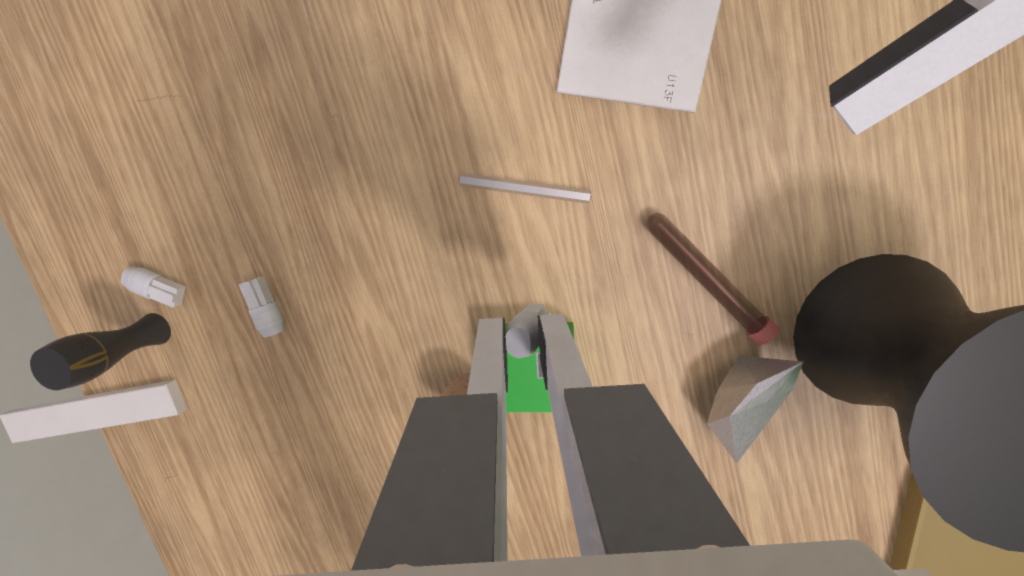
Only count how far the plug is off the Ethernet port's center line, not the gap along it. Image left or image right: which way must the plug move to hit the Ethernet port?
Image right
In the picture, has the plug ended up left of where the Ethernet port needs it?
Yes
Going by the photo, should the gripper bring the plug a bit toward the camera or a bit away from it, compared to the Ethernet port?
A bit away from the camera, 31 mm.
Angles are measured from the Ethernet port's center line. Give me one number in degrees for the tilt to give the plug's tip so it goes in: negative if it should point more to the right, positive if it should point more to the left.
+8°
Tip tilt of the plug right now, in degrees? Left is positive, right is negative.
-8°
